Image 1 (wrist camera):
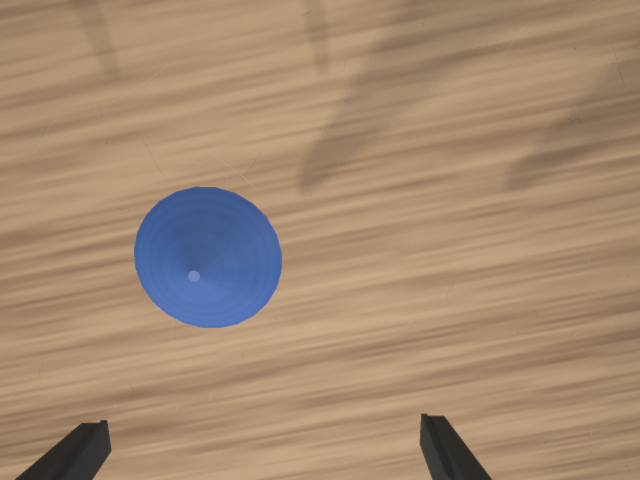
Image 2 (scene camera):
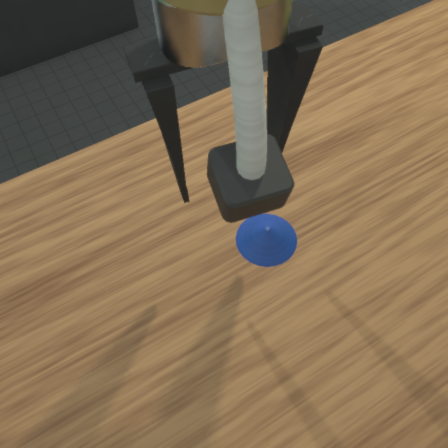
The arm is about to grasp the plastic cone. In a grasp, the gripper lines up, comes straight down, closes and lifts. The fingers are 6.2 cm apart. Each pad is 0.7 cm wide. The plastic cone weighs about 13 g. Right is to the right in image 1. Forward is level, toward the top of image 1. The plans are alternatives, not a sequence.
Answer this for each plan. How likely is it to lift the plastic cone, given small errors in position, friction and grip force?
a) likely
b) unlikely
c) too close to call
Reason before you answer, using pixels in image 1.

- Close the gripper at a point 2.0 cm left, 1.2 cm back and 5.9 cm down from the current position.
Open fingertips: (139, 347) and (316, 344)
Their height above the table: 1.2 cm
Way in: clear.
Between the pads: nothing. They close 1.0 cm short of it.
Answer: b

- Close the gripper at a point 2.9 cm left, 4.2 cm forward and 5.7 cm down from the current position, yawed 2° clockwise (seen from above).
Open fingertips: (90, 188) and (289, 192)
Their height above the table: 1.4 cm
Way in: clear.
Between the pads: nothing. They close 1.1 cm short of it.
Answer: b
